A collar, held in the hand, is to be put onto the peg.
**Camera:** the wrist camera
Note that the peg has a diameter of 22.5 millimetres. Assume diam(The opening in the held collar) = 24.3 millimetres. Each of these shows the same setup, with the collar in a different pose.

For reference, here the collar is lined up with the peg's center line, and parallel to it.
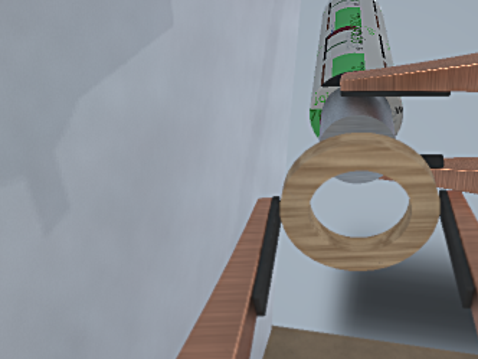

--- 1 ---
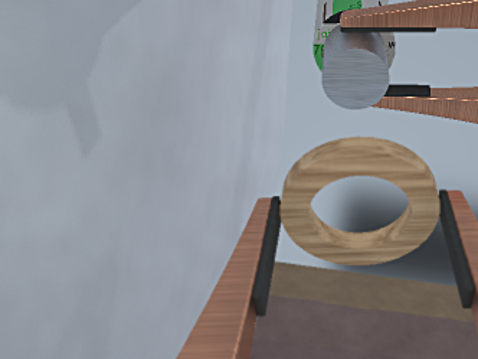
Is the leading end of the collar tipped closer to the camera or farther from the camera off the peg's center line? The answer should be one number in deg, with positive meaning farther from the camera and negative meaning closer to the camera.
0

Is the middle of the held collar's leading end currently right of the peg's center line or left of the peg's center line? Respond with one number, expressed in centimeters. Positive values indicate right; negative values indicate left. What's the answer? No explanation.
-0.01
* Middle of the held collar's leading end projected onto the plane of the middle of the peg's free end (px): (355, 81)
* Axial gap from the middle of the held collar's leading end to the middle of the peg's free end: 5.68 cm

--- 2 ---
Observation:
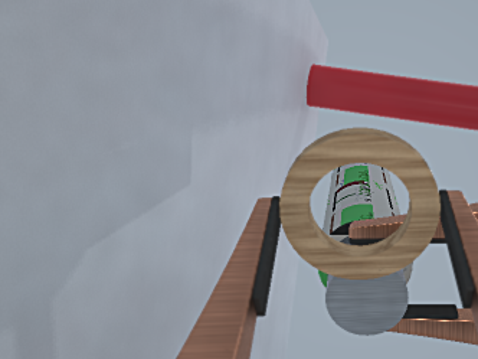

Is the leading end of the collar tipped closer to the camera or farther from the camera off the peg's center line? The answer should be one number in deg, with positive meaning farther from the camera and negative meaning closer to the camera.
-6

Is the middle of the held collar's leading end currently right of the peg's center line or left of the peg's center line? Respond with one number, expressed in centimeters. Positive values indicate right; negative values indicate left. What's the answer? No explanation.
-0.07
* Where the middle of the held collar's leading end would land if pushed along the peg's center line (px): (359, 197)
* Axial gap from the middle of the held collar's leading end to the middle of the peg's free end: 0.35 cm

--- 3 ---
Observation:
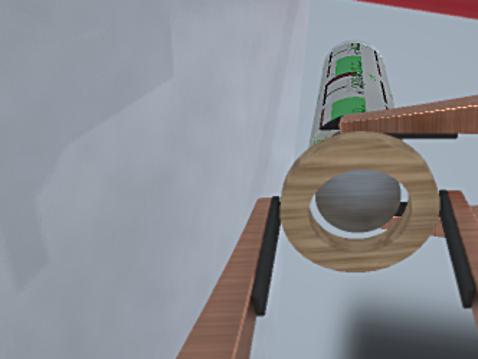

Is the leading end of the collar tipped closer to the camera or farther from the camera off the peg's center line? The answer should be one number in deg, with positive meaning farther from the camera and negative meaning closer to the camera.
-5

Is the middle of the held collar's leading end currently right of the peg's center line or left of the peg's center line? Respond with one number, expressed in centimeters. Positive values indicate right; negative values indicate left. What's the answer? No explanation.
0.02
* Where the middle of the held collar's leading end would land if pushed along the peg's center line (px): (358, 186)
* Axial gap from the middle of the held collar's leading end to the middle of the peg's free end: 0.71 cm

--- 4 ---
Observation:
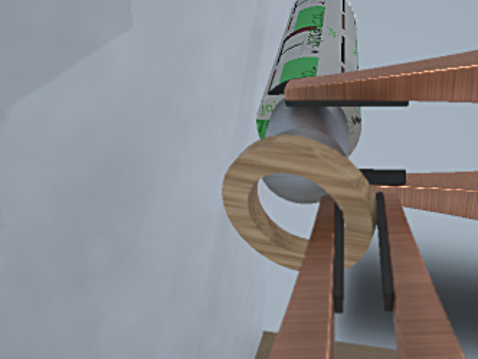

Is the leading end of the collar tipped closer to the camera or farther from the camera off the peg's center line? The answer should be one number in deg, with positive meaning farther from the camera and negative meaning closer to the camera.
-4

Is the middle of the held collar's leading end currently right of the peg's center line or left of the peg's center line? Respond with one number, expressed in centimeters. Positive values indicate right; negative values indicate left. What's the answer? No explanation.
0.10
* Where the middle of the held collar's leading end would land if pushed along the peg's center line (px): (305, 184)
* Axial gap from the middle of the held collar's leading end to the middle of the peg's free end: 0.75 cm

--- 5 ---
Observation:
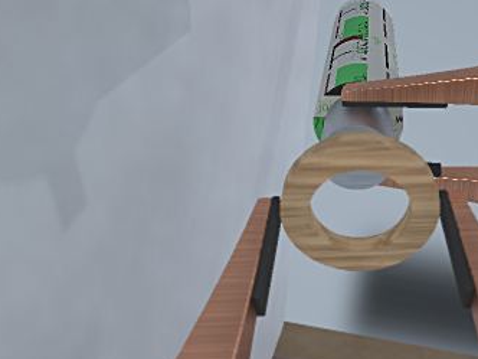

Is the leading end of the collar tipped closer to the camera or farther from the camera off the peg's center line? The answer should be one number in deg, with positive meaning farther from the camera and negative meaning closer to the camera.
0

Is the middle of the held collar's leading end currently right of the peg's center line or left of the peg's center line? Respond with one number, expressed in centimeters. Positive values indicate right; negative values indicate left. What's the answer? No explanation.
0.14
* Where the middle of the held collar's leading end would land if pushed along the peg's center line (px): (361, 144)
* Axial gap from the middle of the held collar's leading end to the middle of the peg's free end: 2.69 cm

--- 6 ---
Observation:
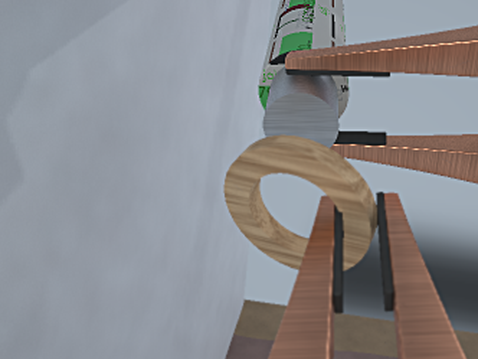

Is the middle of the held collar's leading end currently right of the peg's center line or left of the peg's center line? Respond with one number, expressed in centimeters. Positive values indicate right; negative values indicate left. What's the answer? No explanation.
0.25
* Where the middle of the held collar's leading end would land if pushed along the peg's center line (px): (309, 129)
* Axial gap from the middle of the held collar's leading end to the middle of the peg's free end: 3.38 cm

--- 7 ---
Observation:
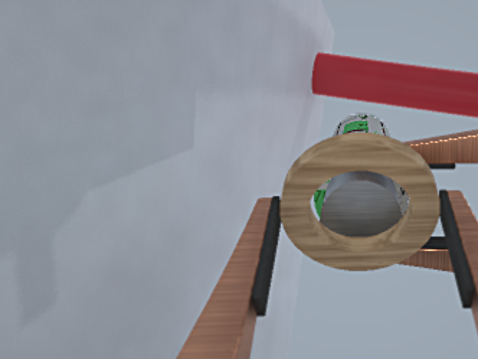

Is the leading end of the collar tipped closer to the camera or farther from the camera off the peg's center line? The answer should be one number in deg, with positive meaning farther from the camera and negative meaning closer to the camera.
-20

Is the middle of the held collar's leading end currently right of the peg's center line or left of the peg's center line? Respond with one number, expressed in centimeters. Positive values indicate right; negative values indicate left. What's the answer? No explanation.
-0.04
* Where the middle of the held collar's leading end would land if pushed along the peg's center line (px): (359, 188)
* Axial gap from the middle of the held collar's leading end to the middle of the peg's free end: 1.07 cm
